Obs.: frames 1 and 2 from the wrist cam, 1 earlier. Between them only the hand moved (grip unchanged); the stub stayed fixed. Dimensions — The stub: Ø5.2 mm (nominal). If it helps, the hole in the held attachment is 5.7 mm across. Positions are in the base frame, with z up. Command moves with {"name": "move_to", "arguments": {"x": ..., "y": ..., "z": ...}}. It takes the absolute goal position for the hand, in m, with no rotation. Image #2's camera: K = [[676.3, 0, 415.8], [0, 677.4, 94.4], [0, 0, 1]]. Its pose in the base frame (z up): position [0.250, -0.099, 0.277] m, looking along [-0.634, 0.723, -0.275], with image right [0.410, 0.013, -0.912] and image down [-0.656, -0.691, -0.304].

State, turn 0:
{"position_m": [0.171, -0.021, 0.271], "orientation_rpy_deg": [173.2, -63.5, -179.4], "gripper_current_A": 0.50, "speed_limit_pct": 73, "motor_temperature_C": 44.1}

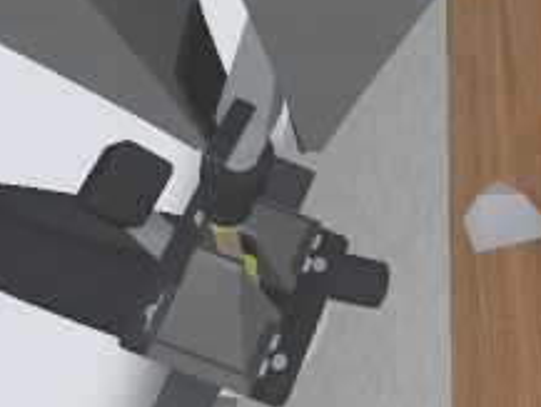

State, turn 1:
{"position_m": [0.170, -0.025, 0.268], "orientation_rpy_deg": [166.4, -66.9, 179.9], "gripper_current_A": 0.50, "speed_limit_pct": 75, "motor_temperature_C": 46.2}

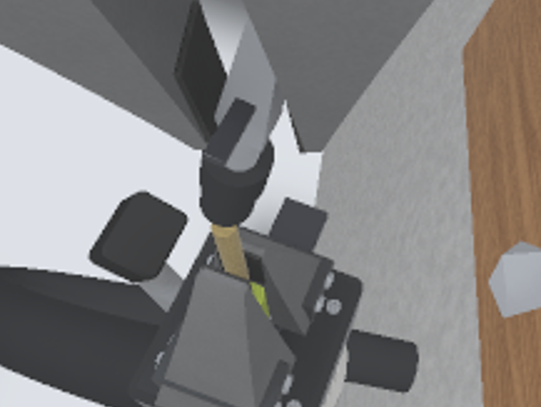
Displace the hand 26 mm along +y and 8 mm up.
{"name": "move_to", "arguments": {"x": 0.170, "y": 0.001, "z": 0.276}}

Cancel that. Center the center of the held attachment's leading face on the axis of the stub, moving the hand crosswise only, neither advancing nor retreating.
{"name": "move_to", "arguments": {"x": 0.169, "y": -0.026, "z": 0.269}}
